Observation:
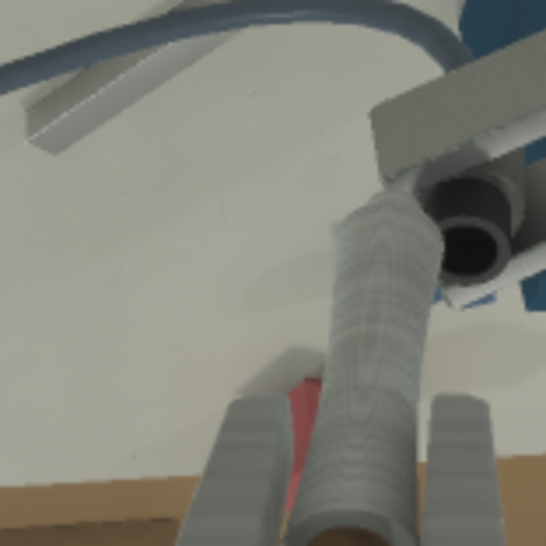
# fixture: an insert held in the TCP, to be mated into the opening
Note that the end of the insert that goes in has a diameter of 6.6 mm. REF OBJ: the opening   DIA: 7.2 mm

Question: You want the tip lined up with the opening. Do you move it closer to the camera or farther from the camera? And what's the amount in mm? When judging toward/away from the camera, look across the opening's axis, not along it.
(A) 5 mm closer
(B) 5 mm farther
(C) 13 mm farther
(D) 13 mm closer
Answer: B

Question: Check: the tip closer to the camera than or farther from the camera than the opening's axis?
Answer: Closer

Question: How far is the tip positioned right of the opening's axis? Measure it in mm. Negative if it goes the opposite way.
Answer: -8

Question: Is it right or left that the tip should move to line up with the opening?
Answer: Right

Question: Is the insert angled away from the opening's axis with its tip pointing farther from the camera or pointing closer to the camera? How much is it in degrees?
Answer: 2 degrees farther
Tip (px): (393, 211)
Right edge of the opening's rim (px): (497, 254)
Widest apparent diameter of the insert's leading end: 60 px
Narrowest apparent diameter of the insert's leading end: 48 px
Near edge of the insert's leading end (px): (395, 187)
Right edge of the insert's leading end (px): (423, 214)
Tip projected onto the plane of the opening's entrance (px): (393, 210)
